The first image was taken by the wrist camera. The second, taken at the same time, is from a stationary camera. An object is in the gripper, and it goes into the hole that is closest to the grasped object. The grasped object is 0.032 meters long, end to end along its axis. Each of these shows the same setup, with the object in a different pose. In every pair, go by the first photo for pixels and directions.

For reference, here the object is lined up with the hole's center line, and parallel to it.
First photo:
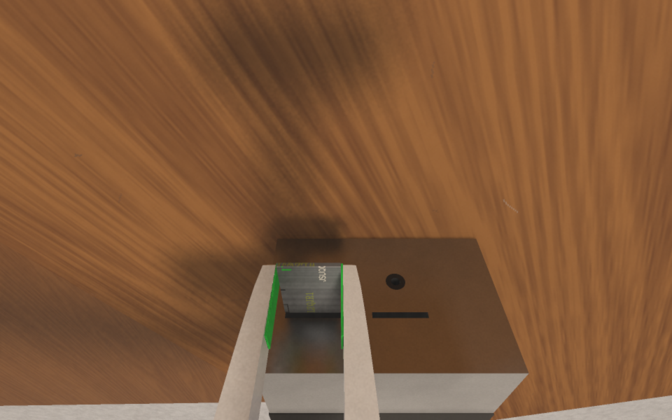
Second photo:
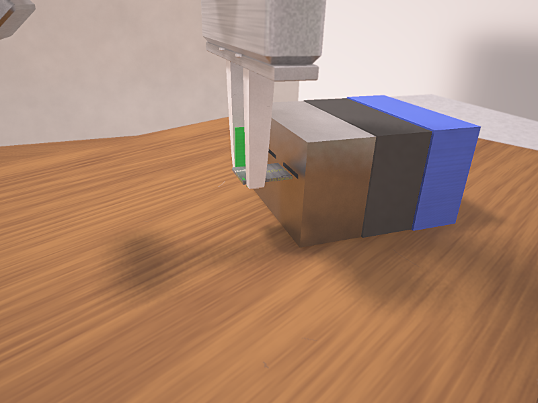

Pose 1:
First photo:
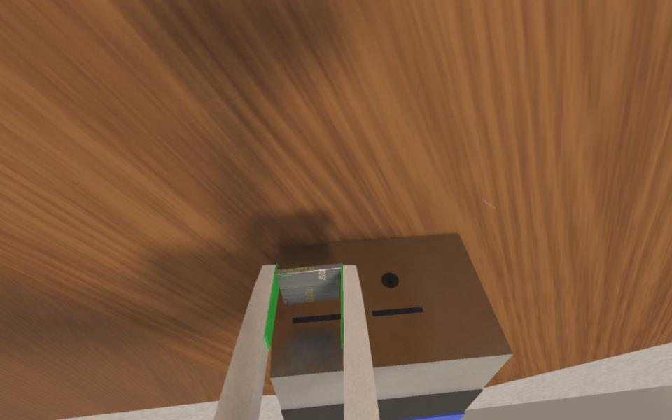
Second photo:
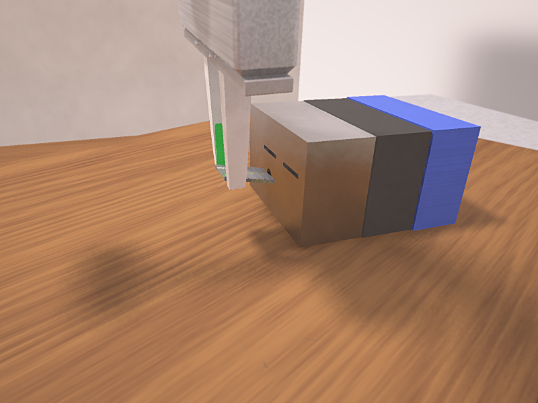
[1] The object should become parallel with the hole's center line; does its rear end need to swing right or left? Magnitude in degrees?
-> 0 deg

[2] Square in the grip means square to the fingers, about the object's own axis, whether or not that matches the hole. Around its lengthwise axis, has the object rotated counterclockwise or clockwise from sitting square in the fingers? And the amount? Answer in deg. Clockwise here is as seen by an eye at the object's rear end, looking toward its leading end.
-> 7 deg counterclockwise

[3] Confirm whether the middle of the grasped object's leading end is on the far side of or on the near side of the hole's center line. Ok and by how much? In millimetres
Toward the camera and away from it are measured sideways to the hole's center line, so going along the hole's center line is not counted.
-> 1.1 mm to the far side

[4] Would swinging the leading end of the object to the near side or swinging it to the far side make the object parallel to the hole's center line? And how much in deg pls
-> 10 deg to the near side
